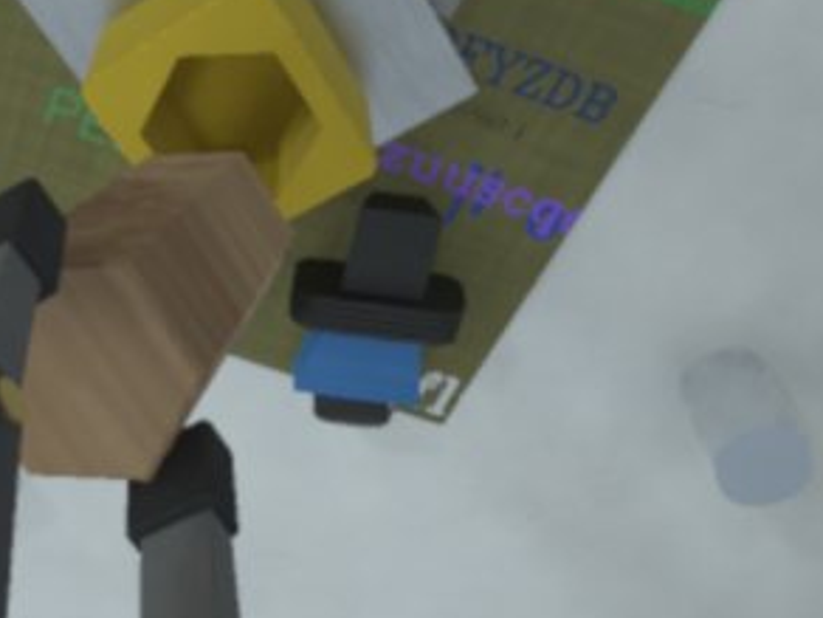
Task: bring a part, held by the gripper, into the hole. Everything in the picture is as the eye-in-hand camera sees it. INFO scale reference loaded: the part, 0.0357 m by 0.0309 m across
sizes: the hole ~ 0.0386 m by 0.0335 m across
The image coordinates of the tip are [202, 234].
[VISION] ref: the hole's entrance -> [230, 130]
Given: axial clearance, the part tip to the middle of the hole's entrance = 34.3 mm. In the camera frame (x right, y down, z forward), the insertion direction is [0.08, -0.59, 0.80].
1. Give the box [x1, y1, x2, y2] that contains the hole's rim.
[143, 52, 317, 202]
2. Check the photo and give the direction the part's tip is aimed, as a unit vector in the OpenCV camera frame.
[0.26, -0.35, 0.90]
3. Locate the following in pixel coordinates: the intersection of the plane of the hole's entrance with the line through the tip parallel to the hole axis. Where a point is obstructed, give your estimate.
[211, 152]
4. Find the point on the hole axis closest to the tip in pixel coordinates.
[223, 211]
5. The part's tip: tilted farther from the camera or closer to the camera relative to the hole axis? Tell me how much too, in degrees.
farther, 14°
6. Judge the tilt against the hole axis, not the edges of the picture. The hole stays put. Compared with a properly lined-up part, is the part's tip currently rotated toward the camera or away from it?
The tip is rotated 14° away from the camera.
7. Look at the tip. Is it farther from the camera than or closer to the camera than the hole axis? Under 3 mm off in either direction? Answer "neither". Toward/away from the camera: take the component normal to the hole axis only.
farther
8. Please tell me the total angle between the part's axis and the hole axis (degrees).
18°
